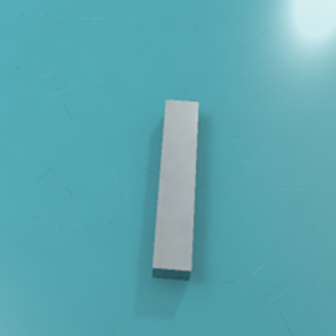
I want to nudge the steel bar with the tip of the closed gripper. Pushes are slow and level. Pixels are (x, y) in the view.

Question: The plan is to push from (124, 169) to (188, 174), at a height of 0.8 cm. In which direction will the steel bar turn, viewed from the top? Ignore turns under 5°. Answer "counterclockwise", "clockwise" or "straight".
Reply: clockwise
